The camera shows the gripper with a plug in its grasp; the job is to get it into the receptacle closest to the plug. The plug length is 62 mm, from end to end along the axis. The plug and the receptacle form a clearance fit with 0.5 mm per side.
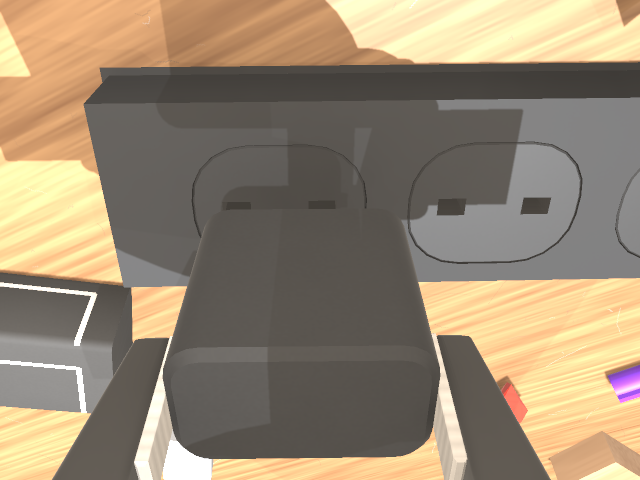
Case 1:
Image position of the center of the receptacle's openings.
(279, 209)

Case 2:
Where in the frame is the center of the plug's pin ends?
(305, 215)

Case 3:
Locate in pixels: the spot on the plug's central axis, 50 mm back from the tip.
(303, 357)

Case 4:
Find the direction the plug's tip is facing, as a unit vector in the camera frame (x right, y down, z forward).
[-0.01, -0.54, 0.84]

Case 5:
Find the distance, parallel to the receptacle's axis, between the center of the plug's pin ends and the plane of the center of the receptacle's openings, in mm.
6.2 mm

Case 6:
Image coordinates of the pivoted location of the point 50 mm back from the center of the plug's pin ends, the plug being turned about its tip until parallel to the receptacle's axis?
(307, 356)

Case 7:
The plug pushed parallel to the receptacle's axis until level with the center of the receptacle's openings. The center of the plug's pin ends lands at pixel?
(305, 203)

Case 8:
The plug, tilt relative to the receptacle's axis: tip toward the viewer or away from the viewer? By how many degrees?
0°

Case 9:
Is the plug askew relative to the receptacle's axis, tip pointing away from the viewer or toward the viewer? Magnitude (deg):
0°

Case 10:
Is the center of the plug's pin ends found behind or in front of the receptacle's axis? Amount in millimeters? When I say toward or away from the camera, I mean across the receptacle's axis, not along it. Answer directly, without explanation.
in front, 2.0 mm

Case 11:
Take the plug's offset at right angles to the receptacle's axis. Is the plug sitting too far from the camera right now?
No

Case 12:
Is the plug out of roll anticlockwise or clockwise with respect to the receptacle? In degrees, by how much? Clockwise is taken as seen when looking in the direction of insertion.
0°

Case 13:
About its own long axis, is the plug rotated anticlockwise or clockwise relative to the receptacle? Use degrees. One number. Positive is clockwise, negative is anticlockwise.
0

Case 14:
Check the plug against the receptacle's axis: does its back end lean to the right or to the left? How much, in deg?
left, 1°

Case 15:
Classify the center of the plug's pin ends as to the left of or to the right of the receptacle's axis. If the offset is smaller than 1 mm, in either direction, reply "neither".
right
